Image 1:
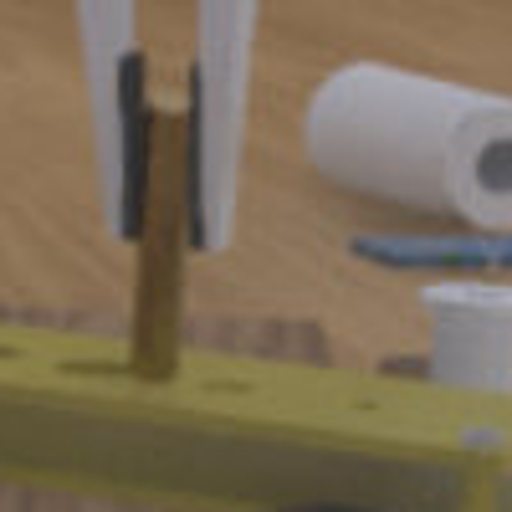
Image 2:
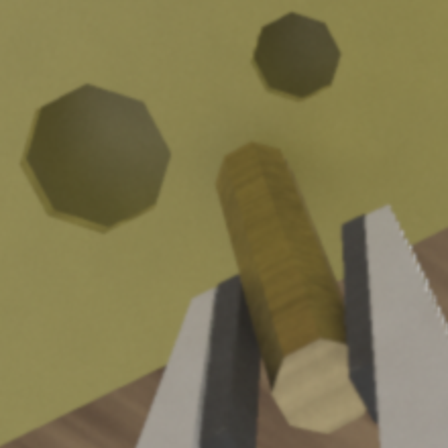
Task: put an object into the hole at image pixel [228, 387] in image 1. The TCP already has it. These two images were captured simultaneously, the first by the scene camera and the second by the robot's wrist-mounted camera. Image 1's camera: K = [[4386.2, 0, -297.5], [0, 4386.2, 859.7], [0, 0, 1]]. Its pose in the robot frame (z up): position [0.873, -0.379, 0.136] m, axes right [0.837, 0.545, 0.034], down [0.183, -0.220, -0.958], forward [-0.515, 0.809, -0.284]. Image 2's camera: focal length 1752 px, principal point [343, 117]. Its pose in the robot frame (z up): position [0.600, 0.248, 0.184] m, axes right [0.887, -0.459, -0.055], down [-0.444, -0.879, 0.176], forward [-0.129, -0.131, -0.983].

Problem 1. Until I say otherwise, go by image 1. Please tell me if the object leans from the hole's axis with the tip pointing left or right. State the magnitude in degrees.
Left, 1°
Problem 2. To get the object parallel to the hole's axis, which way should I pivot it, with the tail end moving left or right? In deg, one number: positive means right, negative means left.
-1
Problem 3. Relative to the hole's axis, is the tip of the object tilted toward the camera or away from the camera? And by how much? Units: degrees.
Away, 15°
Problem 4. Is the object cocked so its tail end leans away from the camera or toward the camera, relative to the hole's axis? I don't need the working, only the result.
Toward
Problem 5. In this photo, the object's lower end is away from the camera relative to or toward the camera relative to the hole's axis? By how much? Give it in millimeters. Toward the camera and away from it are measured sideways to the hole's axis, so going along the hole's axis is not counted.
Toward, 3.8 mm
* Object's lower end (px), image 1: [153, 374]
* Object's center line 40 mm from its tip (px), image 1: [172, 131]
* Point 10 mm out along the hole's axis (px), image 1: [233, 323]
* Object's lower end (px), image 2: [254, 179]
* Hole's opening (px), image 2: [295, 57]
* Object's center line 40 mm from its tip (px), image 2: [315, 359]
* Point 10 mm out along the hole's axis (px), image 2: [286, 72]
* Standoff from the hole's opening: 2.0 mm
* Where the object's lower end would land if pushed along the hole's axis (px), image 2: [256, 174]
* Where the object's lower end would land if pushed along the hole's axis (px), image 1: [152, 387]
